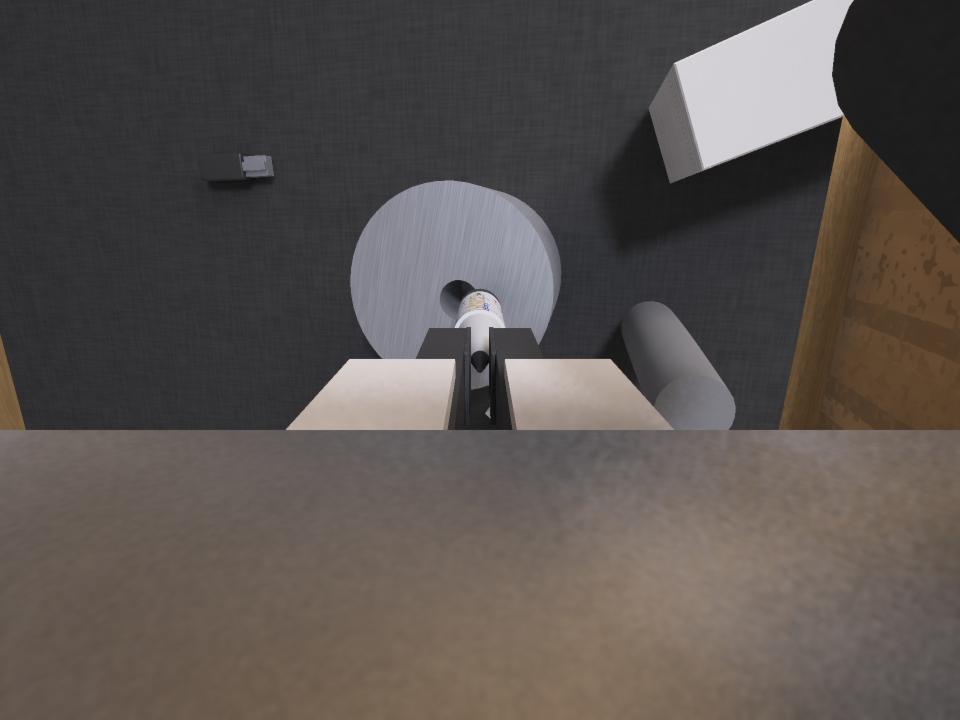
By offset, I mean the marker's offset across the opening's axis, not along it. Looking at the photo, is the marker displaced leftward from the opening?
No
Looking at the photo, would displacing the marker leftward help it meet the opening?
Yes
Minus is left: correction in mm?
-13.0 mm
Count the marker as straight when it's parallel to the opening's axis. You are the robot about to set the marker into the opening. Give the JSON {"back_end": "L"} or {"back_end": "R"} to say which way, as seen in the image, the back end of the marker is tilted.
{"back_end": "R"}
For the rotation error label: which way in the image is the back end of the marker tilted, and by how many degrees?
Right, 12°
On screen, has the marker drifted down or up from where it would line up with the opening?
Down
